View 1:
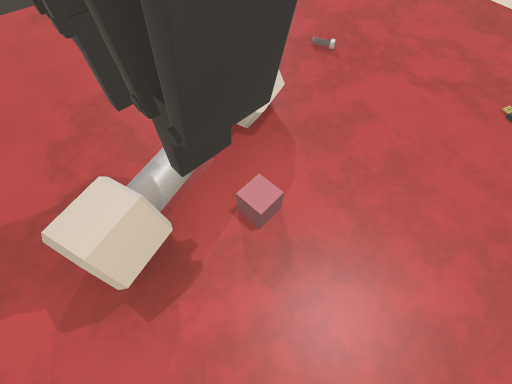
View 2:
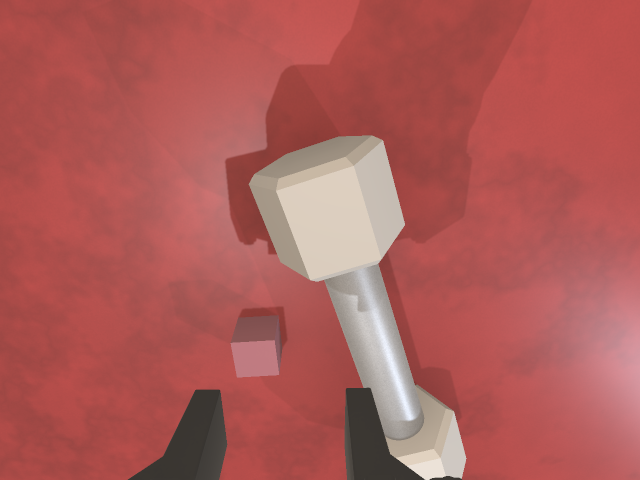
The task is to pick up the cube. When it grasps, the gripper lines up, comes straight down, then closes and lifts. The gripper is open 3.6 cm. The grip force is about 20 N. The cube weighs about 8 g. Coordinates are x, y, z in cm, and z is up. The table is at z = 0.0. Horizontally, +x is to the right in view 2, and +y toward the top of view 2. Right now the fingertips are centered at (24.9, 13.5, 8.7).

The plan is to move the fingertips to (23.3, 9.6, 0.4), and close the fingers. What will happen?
It's held firmly, and lifts cleanly.
